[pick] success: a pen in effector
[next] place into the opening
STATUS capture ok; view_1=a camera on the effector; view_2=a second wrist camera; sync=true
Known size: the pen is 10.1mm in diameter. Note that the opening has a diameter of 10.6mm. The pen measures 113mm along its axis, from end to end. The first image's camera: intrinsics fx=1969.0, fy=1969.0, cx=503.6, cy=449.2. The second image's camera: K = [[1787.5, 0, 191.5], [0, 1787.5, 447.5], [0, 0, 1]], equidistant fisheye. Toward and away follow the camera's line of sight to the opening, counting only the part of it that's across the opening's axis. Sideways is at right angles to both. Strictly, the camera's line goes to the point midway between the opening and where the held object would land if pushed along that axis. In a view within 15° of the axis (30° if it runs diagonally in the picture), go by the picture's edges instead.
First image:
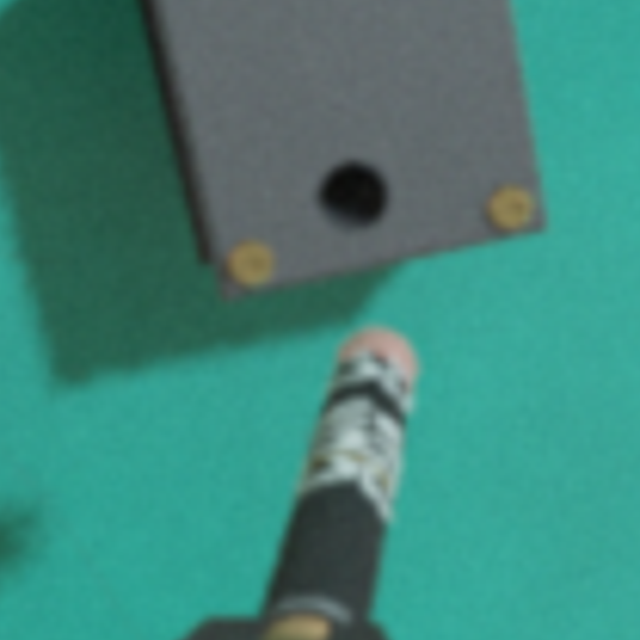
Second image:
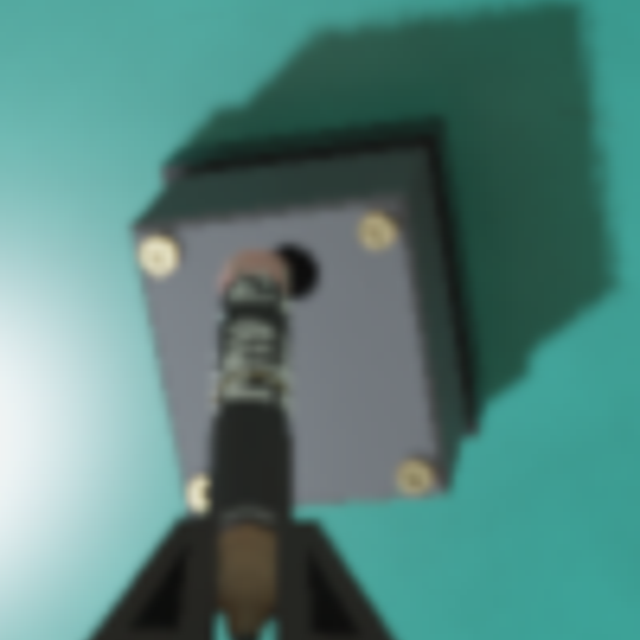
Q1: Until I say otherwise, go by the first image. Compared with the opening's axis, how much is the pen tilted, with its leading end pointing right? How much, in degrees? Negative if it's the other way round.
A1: 11

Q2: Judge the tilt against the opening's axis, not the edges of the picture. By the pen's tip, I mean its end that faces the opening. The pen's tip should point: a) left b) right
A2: a

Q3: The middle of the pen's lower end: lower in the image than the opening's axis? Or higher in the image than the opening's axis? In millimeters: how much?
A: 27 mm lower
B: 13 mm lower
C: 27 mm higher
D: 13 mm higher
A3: B

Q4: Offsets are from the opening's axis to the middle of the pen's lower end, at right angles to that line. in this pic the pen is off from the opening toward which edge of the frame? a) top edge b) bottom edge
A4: b

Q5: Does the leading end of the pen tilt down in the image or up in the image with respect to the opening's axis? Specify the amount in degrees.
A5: Down, 1 degree
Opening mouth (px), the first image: (353, 196)
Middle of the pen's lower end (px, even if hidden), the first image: (375, 365)
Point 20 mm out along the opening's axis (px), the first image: (370, 227)
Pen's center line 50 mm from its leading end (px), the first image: (343, 500)
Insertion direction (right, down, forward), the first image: [-0.18, -0.33, 0.93]
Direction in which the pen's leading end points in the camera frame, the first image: [0.01, -0.32, 0.95]
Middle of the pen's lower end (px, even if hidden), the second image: (255, 277)
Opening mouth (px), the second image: (290, 272)
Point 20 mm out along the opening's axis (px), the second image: (268, 309)
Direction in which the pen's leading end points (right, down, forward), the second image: [0.04, -0.42, 0.91]

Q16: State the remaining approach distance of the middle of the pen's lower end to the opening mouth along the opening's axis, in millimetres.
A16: Hard to tell from this far: roughly 37 to 67 mm. A closer look would help.
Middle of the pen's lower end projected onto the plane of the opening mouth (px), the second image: (303, 202)
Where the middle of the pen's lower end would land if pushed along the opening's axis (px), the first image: (340, 282)
